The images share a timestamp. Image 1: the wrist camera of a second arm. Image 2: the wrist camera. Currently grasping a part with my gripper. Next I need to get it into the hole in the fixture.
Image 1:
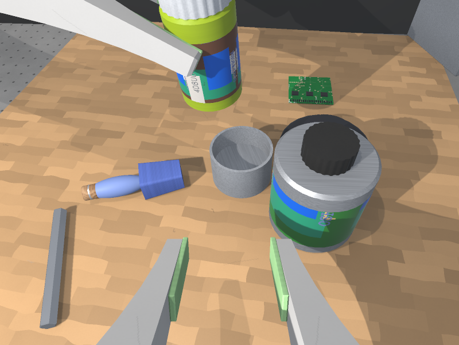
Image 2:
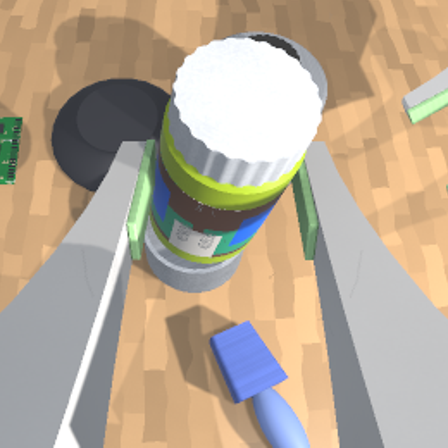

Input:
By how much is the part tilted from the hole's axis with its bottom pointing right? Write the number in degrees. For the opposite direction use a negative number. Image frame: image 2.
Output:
-6
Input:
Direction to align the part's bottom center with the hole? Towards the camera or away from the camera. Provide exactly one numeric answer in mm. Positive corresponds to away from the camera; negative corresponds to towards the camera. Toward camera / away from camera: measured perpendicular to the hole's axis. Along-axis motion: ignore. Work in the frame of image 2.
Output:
17
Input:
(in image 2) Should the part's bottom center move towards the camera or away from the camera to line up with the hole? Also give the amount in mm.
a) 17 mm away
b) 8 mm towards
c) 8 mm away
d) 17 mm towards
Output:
a
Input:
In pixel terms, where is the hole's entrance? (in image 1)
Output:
(241, 147)
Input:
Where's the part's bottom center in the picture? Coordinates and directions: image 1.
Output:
(212, 92)
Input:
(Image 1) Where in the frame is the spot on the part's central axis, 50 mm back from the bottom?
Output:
(199, 16)
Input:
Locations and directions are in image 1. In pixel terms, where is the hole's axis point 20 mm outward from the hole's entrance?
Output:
(240, 127)
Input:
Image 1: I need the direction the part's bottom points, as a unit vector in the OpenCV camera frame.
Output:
[0.09, 0.56, 0.82]
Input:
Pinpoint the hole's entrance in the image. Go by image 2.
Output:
(195, 223)
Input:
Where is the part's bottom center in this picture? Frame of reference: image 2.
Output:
(203, 214)
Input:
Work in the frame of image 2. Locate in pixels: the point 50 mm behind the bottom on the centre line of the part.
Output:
(231, 141)
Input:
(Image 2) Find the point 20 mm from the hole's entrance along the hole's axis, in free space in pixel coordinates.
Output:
(197, 203)
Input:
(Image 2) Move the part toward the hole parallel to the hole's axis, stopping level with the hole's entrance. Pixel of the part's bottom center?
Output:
(198, 259)
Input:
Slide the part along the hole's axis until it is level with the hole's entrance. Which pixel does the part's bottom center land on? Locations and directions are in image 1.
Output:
(218, 146)
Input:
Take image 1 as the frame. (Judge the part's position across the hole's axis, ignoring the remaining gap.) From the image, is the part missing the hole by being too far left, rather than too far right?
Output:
Yes
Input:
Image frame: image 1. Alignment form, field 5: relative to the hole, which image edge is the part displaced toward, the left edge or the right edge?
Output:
Left edge
